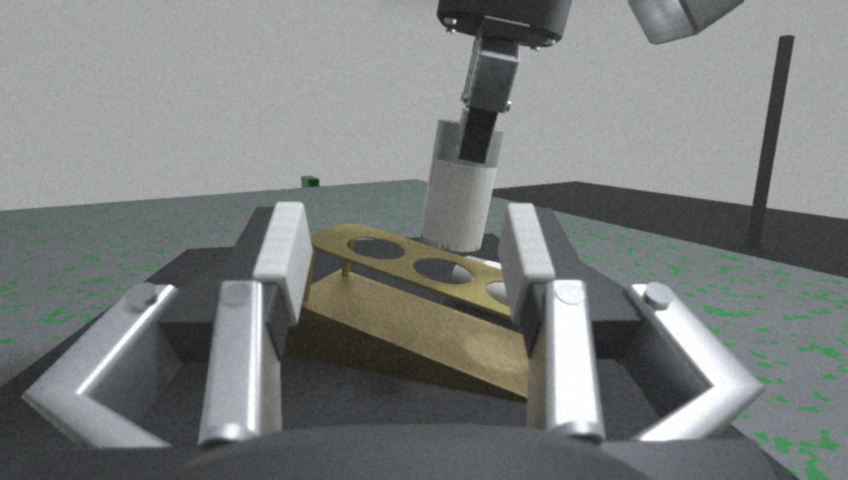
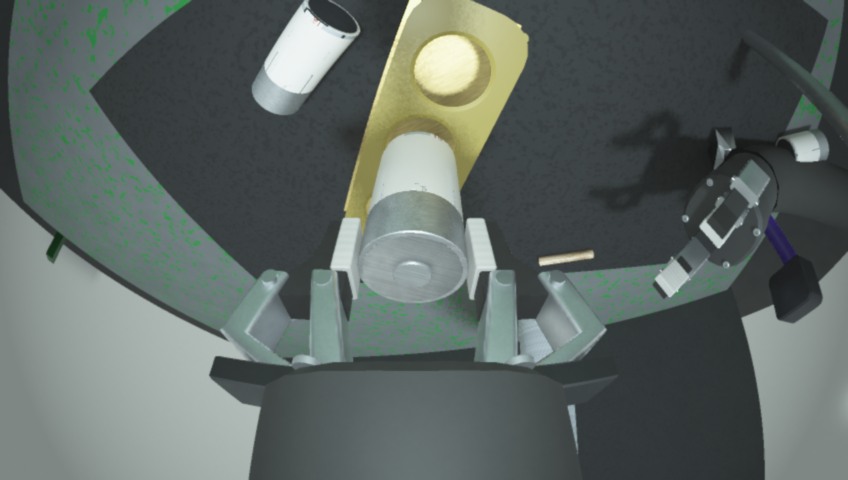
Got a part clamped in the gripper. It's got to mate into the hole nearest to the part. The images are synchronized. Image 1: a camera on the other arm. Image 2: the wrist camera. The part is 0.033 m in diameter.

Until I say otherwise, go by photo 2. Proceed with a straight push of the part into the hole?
Not yet. Tilt the part's rear end 3° to the right, pivoting on its tip. Move the part 1.5 mm to the right. Then slide it straight in.
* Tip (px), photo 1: (449, 241)
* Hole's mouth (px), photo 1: (443, 268)
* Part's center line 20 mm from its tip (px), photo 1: (456, 205)
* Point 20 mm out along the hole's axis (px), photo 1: (451, 233)
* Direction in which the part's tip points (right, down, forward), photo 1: [-0.16, 0.95, 0.28]
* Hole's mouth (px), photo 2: (420, 150)
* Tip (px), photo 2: (418, 164)
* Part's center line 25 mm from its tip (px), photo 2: (416, 198)
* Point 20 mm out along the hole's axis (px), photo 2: (422, 170)
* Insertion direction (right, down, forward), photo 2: [-0.04, -0.68, 0.73]
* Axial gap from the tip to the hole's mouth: 15.1 mm
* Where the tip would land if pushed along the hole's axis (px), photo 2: (417, 149)
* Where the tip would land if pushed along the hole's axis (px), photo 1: (443, 267)
